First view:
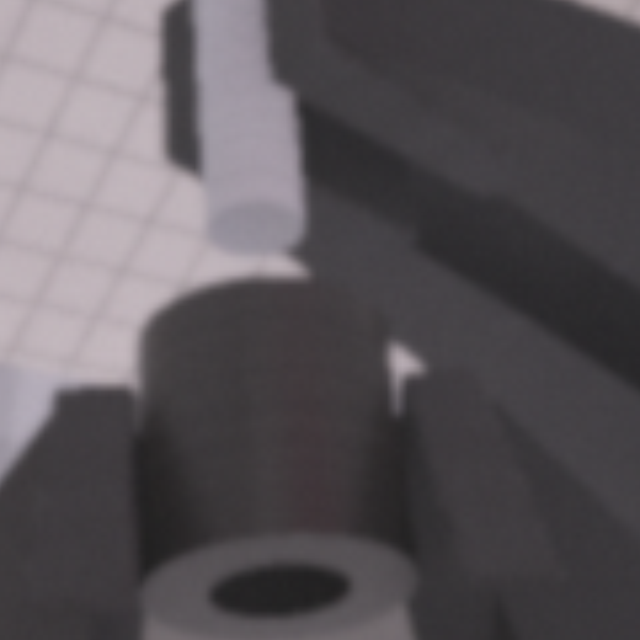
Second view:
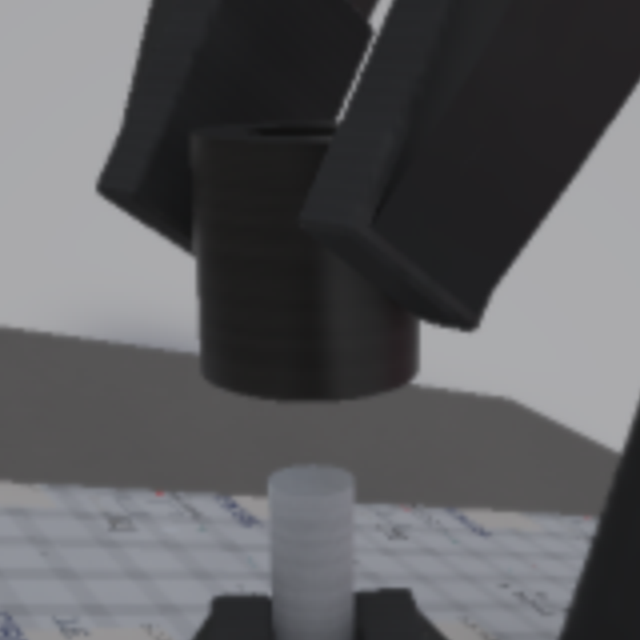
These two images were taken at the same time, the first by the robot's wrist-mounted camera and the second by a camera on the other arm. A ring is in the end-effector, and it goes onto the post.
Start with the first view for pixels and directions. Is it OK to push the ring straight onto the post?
Yes. It's lined up and straight, so push it straight on.
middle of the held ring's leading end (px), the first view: [262, 340]
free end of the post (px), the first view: [255, 229]
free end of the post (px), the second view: [311, 480]
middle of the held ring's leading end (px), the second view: [310, 370]
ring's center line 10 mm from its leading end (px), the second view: [309, 252]
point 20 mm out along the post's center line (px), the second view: [309, 252]
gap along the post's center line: 10.0 mm
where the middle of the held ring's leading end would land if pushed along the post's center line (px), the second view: [311, 480]
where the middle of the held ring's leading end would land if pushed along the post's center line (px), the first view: [255, 229]
